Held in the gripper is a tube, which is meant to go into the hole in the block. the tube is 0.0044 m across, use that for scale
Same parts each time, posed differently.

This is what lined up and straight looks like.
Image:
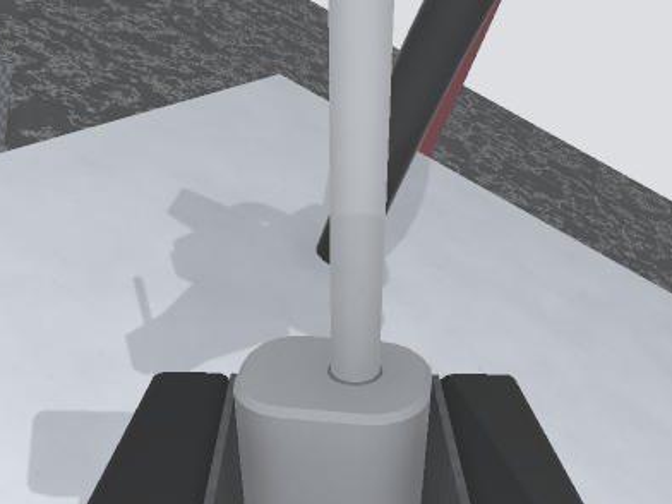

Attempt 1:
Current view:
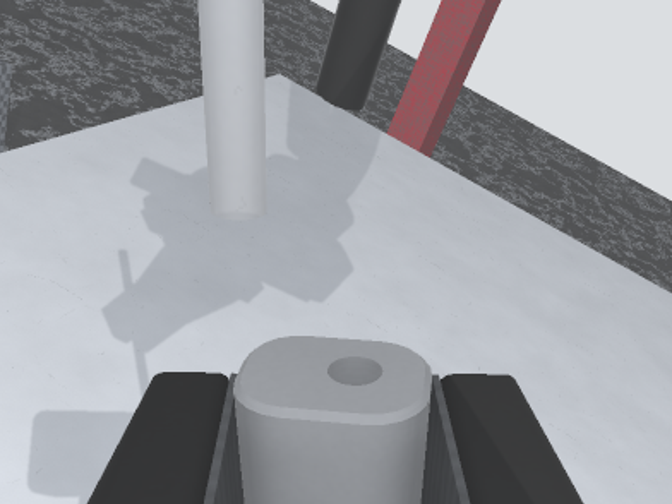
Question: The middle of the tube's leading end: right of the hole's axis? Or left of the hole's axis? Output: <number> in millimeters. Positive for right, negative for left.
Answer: -9.4
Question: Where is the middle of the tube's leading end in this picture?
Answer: [238, 211]
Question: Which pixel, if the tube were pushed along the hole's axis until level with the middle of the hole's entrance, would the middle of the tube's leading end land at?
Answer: [251, 372]

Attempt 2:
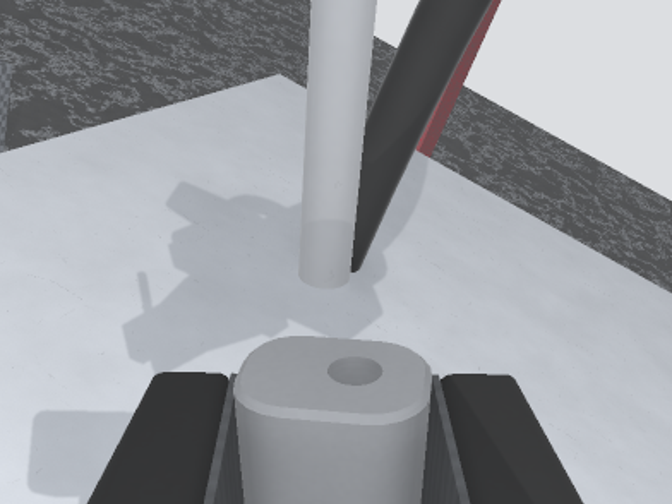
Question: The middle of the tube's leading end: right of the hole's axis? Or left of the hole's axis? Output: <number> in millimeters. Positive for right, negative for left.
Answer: -2.8
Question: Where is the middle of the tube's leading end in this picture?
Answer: [324, 275]
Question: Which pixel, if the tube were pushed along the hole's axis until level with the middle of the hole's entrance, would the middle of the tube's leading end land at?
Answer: [325, 360]
